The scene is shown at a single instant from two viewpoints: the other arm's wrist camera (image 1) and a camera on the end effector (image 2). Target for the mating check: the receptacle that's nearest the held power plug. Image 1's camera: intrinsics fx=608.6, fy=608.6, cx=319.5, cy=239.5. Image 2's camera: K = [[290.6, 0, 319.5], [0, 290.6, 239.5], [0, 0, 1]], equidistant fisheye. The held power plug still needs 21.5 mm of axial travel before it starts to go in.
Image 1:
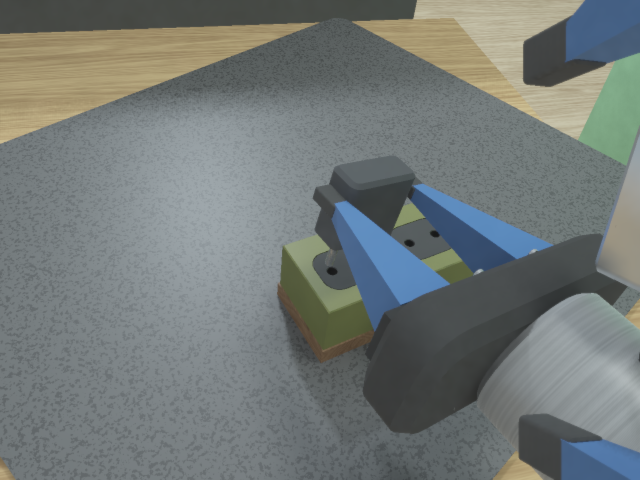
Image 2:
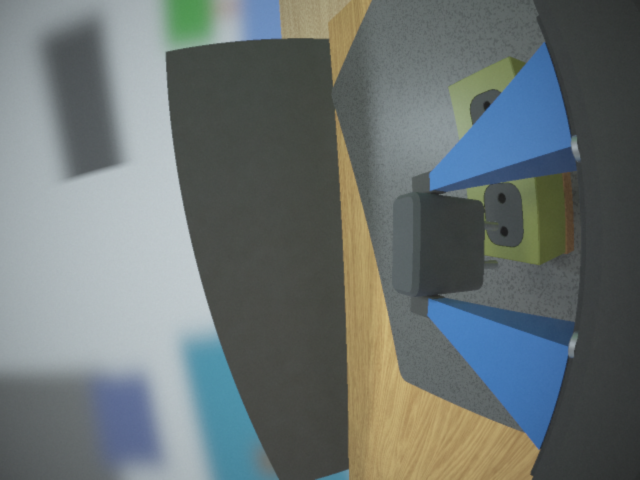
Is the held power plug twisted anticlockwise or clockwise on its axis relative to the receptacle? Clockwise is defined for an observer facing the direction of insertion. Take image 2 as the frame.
anticlockwise
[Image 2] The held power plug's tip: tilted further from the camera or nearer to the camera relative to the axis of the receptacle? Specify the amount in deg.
2.3 deg further
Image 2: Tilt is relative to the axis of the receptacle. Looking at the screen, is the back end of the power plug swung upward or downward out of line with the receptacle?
upward
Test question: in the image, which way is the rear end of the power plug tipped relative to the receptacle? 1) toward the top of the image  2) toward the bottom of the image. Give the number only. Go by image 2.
1
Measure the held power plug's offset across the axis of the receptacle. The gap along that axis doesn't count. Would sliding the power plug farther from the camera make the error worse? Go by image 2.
No
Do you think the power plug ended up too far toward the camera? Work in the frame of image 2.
Yes
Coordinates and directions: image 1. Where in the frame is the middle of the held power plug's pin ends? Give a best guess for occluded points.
(342, 259)
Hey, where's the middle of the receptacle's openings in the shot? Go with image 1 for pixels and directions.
(346, 265)
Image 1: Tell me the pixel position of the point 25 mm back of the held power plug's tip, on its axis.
(356, 222)
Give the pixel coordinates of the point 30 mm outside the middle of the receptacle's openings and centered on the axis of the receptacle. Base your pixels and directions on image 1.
(353, 227)
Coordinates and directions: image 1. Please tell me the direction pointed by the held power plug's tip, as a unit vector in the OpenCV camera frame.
[-0.25, 0.75, 0.61]
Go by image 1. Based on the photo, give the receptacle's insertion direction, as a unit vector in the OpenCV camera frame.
[-0.09, 0.70, 0.71]
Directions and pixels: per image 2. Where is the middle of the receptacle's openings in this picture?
(502, 215)
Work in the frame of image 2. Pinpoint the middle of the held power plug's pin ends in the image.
(496, 245)
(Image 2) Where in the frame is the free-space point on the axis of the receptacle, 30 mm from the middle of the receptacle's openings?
(468, 222)
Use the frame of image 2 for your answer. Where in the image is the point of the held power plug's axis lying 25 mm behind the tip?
(461, 244)
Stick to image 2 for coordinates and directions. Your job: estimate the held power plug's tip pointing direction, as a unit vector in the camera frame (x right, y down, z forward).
[0.96, 0.02, 0.27]
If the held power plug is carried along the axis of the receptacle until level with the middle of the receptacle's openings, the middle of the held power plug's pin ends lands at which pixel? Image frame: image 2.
(519, 237)
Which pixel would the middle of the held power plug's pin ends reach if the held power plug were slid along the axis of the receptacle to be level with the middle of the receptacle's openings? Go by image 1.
(338, 286)
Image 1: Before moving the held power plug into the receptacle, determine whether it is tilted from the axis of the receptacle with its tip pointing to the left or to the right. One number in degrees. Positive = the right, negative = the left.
-8.4
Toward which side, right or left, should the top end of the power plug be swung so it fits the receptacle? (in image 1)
left
